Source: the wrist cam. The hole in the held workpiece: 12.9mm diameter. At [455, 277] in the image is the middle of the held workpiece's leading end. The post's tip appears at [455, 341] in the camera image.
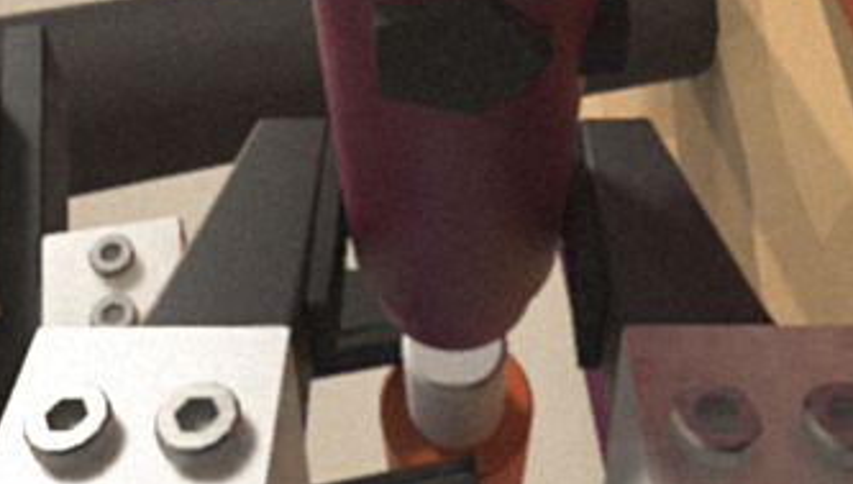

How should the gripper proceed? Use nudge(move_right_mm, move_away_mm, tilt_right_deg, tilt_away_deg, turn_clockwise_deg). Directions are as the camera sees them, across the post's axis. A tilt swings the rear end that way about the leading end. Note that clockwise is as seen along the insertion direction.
nudge(0.0, -0.4, 0, 0, 0)
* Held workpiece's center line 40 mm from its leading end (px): [454, 26]
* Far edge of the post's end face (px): [455, 299]
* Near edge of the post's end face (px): [456, 385]
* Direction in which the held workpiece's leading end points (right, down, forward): [0.01, 0.63, 0.78]
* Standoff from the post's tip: 14.8 mm
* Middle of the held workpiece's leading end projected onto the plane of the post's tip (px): [455, 337]
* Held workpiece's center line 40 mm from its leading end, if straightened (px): [453, 26]
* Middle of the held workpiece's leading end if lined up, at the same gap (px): [455, 281]
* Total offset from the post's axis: 0.4 mm
